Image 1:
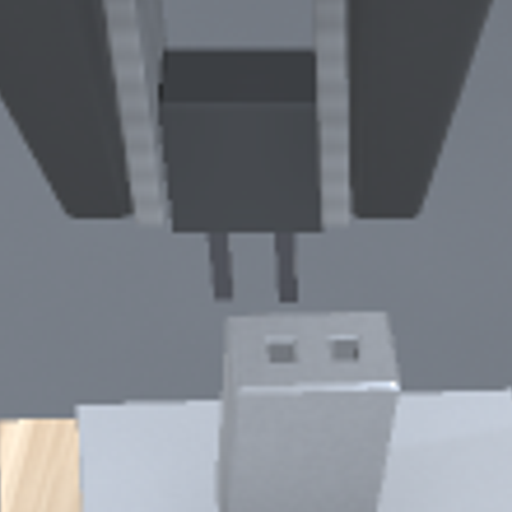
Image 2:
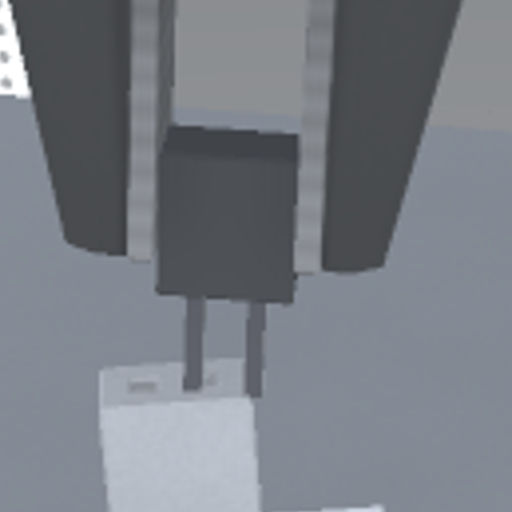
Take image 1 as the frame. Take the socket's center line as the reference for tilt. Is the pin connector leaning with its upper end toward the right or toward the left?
Its upper end is leaning toward the left.
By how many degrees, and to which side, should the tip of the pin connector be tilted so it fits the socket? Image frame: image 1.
6.1° to the left
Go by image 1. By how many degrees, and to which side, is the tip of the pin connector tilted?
6.1° to the right
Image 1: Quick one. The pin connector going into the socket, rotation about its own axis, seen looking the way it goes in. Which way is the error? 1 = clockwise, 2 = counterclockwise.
1
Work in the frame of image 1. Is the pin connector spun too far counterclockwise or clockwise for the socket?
Clockwise
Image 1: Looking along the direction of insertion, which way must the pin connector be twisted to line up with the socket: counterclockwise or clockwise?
counterclockwise
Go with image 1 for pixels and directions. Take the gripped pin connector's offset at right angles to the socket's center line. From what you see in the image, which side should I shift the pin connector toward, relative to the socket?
The right
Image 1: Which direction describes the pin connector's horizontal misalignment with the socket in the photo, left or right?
Left
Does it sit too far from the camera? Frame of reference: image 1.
Yes.
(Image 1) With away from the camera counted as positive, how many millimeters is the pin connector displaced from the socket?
3.8 mm
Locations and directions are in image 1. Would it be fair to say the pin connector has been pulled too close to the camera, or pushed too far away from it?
pushed
